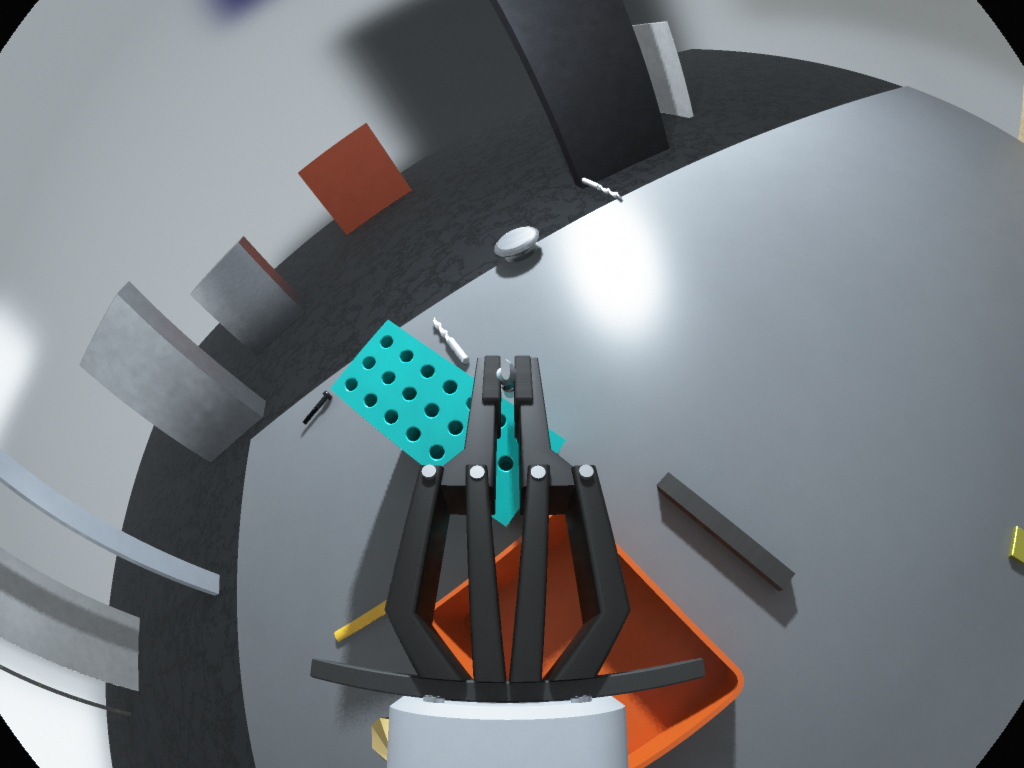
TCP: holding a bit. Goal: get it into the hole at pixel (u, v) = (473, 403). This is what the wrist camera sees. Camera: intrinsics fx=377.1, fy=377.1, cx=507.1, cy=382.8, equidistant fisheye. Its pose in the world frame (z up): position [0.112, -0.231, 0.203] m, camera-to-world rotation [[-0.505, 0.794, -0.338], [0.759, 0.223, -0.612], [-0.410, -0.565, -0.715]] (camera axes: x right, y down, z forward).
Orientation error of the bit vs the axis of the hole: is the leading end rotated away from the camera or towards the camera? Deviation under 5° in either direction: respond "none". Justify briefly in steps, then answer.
Leading end at (510, 392)
50 mm back along its center line: (508, 381)
If it were straight, that would be at (511, 354)
The difference has a component of 24.9 px towards the camera
At about 2.22 px/mm, that's 24.9 / 2.22 = 11.2 mm
Its rear end leans asin(11.2 / 50) = 13° that way, so its leading end points away from the camera
Final answer: away
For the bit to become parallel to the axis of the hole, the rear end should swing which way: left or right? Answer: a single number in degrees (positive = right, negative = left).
+3
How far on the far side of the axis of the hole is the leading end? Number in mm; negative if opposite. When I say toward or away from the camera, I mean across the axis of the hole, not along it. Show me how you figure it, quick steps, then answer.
Leading end at (510, 392), hole at (473, 403)
Gap along the axis ≈ 2.9 mm
Pushed straight in, it lands at (510, 393)
Its miss has a component of 5.1 px away from the camera
Scale that way ≈ 1.73 px/mm
Offset = 5.1 / 1.73 = 2.9 mm
Final answer: +2.9
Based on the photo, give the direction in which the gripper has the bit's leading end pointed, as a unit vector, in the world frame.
[-0.26, -0.56, -0.79]
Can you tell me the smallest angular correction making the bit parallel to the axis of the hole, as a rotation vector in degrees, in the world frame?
[5, -11, 6]
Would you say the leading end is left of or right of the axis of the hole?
right
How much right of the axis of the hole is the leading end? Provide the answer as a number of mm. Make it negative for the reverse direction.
+20.8
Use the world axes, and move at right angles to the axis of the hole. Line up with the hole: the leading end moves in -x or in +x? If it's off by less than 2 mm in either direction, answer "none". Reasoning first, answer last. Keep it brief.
Move right ≈ -20.8 mm, along [-0.62, 0.70, -0.37]
Move away from the camera ≈ -3.0 mm, along [-0.79, -0.52, 0.34]
x: -20.8 × -0.62 + -3.0 × -0.79 = 15.3 mm
Final answer: +x
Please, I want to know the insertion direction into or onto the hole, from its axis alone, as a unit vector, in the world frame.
[-0.05, -0.50, -0.86]
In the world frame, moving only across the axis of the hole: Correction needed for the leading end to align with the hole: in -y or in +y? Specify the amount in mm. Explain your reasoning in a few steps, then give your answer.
Move right ≈ -20.8 mm, along [-0.62, 0.70, -0.37]
Move away from the camera ≈ -3.0 mm, along [-0.79, -0.52, 0.34]
y: -20.8 × 0.7 + -3.0 × -0.52 = -13.0 mm
Final answer: -y, 13.0 mm
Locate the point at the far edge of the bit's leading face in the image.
(509, 387)
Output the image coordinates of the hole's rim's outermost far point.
(473, 396)
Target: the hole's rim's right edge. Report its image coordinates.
(480, 402)
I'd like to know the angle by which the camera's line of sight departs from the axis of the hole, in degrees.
17°
